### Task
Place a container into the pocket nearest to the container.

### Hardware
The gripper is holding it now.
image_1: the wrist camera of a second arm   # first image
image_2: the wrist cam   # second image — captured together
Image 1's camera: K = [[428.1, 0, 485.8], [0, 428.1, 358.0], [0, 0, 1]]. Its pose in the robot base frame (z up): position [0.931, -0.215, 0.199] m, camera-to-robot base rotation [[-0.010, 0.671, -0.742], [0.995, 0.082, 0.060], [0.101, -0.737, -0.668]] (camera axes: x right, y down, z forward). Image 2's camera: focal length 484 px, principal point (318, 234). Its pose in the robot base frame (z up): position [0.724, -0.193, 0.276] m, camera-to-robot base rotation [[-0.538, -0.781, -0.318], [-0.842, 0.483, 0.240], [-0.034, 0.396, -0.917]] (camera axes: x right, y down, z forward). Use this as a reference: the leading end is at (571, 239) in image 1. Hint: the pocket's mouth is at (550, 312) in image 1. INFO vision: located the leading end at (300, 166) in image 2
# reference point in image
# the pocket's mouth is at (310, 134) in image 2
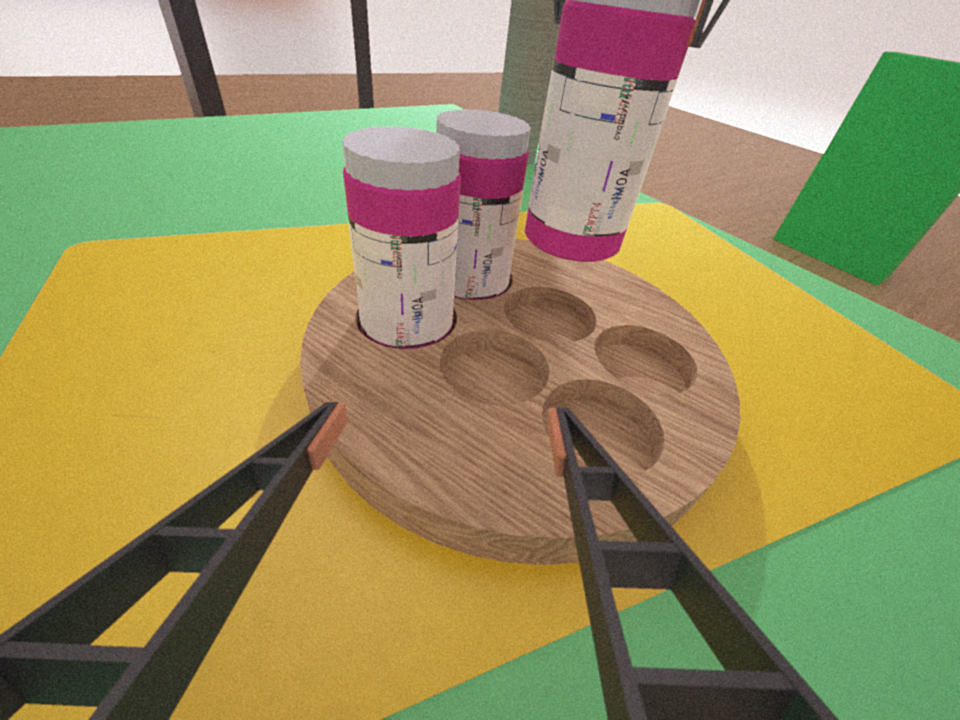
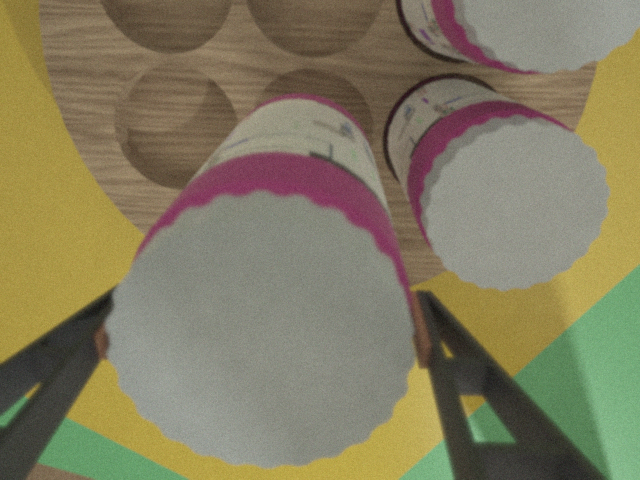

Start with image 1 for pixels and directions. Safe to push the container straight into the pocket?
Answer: Yes. It's lined up and straight, so guide it straight in.
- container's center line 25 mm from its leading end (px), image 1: (581, 199)
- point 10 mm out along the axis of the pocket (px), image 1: (553, 300)
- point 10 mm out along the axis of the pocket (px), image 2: (309, 139)
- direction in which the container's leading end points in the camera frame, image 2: [0.03, -0.41, 0.91]
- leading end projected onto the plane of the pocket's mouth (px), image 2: (307, 137)
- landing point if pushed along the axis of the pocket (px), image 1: (553, 312)
